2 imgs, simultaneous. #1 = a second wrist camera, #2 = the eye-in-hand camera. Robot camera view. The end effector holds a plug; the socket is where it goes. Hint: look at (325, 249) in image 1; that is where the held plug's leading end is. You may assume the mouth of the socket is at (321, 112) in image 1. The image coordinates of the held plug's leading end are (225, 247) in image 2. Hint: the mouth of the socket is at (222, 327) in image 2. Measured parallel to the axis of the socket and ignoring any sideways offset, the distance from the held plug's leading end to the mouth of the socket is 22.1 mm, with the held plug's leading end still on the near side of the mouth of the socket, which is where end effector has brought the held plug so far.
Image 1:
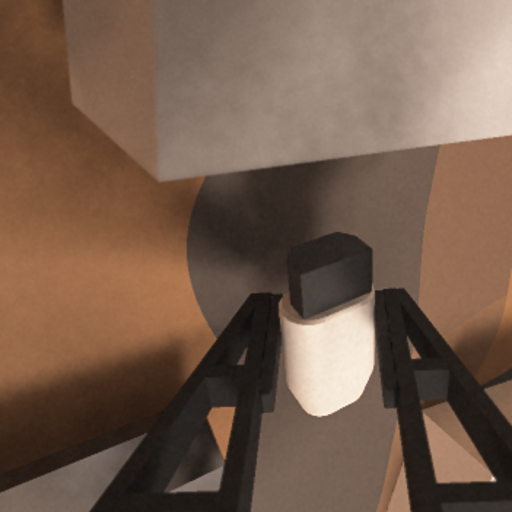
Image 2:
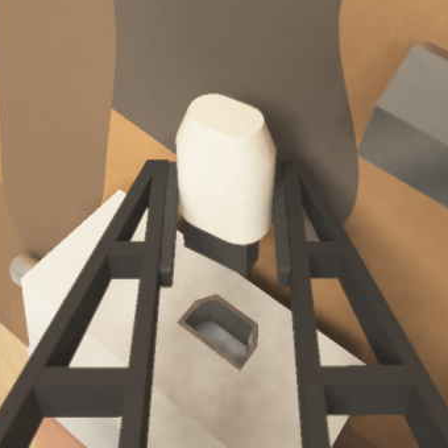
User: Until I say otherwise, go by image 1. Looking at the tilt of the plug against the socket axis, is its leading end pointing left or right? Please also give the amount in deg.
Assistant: 7° left

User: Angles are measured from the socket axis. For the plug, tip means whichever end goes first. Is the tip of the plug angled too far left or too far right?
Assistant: Too far left
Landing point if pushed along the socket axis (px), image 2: (211, 308)
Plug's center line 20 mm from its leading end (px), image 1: (329, 346)
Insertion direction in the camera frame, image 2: [-0.14, 0.73, 0.67]
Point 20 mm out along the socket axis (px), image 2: (236, 273)

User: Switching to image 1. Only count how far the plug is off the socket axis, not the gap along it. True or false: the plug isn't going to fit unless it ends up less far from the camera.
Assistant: True
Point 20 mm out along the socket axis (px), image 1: (310, 246)

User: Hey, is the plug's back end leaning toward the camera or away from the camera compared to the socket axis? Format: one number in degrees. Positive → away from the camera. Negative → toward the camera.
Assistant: 6

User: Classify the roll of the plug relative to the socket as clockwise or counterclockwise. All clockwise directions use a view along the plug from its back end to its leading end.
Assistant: Counterclockwise

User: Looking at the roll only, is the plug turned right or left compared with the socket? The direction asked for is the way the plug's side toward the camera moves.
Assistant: Left
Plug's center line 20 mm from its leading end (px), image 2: (225, 167)
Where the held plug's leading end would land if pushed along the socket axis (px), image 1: (338, 107)
